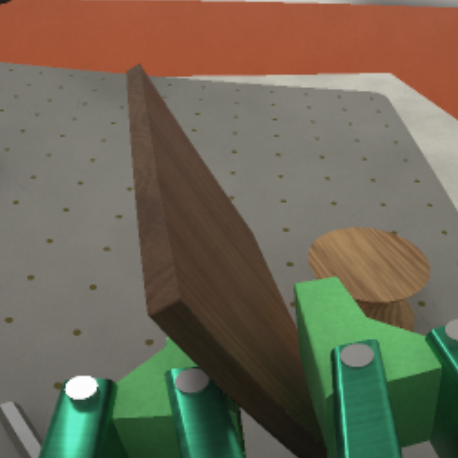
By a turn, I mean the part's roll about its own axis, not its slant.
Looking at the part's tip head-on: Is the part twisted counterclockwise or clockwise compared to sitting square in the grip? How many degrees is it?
22.9° clockwise

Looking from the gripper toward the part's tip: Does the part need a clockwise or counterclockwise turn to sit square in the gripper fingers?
Clockwise

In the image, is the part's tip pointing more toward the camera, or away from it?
Away

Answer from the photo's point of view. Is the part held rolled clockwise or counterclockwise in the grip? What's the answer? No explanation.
Counterclockwise
